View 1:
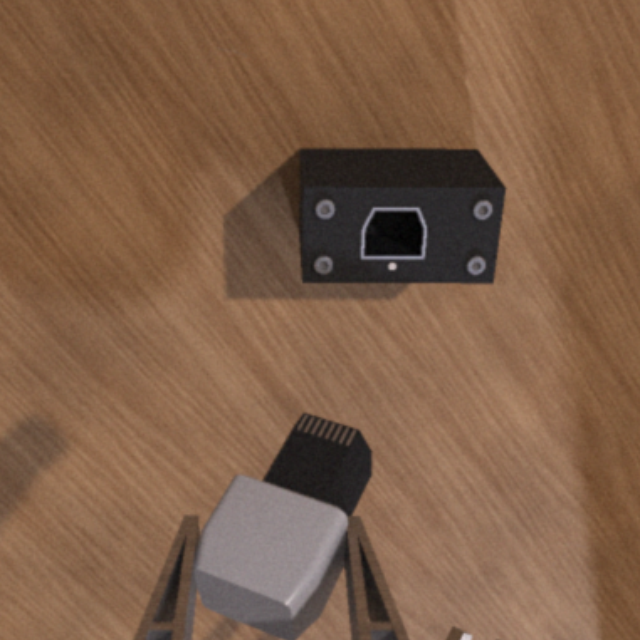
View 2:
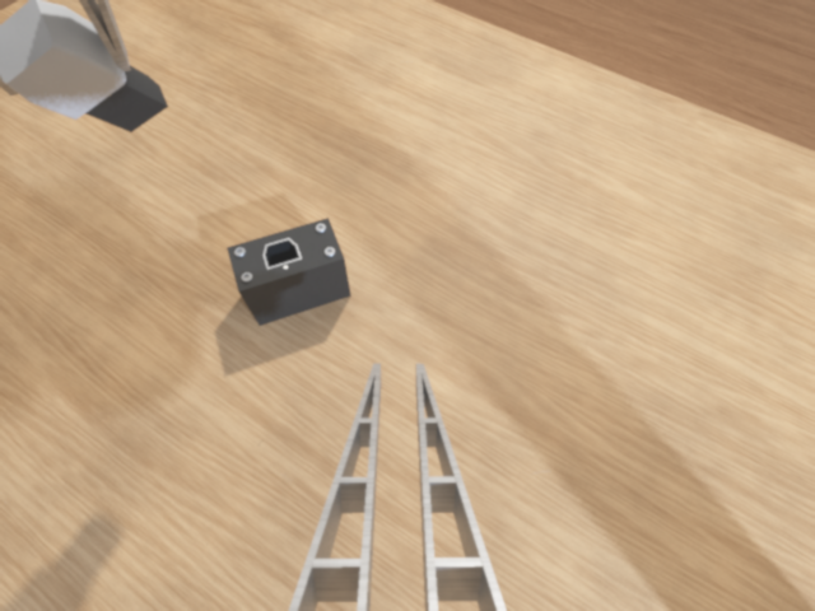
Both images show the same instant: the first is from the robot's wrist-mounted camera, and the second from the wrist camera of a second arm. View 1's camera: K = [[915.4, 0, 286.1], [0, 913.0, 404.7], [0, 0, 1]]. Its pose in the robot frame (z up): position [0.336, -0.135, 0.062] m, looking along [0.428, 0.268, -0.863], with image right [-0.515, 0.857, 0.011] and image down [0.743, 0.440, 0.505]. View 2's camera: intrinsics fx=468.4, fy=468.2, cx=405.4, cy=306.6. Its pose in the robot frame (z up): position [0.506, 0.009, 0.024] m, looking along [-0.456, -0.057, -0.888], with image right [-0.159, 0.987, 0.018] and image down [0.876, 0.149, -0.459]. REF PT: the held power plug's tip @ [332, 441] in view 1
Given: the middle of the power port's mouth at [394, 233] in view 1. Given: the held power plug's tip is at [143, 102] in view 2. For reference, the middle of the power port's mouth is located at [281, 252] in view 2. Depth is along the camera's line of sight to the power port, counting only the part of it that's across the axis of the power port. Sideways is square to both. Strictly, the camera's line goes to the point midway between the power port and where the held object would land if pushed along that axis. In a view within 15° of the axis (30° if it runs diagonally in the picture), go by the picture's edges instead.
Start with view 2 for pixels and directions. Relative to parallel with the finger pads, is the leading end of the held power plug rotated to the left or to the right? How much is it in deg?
Right, 25°
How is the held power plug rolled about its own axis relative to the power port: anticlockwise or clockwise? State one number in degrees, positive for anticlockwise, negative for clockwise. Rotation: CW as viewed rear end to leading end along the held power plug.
0
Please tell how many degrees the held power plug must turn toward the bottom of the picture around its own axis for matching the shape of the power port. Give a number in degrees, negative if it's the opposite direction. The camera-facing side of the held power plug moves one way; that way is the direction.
0
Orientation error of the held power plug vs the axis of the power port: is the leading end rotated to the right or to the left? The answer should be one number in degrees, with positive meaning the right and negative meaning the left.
28
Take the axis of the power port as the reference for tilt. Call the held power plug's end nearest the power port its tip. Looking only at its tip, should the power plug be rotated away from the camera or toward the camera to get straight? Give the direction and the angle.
Toward the camera, 18°
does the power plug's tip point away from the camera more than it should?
yes
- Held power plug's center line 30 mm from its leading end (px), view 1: [256, 584]
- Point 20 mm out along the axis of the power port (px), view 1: [403, 261]
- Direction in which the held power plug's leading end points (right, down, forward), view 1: [0.42, -0.71, 0.56]
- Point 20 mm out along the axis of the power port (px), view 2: [271, 227]
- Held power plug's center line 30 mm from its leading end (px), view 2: [38, 50]
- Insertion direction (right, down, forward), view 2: [-0.02, 0.46, 0.89]
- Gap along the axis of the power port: 94 mm
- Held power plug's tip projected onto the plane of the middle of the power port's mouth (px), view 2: [239, 272]
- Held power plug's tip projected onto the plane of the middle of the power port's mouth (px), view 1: [313, 247]
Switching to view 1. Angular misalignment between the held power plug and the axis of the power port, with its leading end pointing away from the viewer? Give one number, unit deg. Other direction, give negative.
-14
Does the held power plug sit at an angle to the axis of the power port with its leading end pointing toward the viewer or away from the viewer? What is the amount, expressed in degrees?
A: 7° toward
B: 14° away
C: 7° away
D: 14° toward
D
